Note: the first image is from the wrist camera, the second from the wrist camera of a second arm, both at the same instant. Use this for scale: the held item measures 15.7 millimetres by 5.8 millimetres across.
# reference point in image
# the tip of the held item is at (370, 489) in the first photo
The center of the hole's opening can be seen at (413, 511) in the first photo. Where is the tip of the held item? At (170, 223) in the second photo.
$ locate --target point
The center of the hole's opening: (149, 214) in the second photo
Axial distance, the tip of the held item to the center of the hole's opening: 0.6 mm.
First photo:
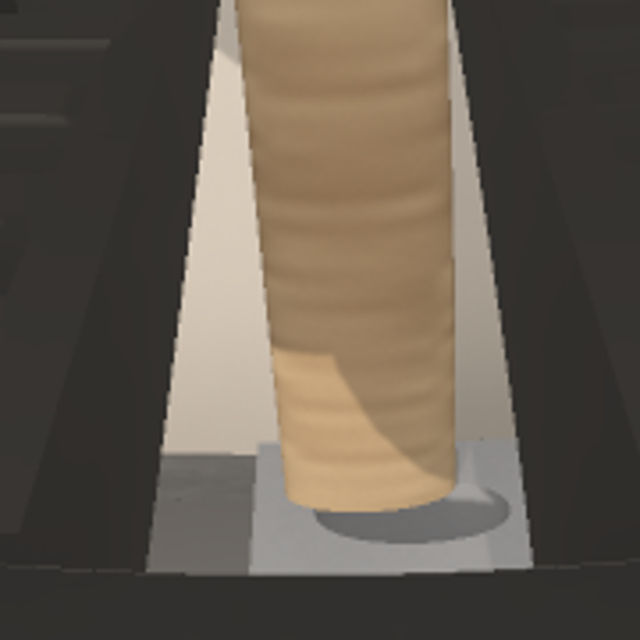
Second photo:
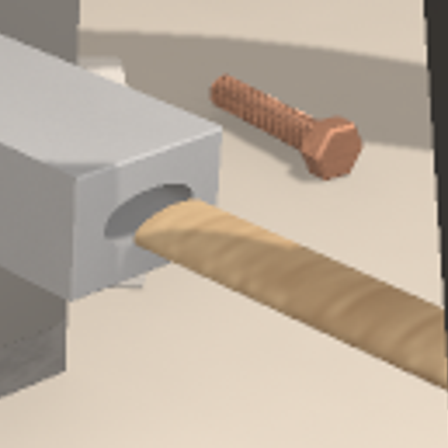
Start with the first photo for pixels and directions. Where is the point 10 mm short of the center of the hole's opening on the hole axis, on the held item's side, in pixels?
(417, 437)
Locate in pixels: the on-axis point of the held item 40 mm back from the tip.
(349, 129)
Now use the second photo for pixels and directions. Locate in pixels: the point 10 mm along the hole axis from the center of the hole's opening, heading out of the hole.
(200, 237)
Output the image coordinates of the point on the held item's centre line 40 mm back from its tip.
(394, 325)
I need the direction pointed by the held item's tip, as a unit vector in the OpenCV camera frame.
[-0.71, -0.37, 0.59]
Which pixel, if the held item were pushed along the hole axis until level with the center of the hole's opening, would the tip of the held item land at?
(167, 221)
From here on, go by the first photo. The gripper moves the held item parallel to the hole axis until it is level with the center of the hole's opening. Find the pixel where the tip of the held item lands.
(370, 493)
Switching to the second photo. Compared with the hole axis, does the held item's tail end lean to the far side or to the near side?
far side
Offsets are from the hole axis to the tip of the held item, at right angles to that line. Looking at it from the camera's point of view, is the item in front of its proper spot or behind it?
behind
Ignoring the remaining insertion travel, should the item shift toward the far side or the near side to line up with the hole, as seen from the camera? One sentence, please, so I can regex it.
It should shift toward the near side.
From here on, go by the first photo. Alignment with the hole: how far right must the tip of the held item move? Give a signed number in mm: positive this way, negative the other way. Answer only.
4.0
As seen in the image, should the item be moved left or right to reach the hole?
Right
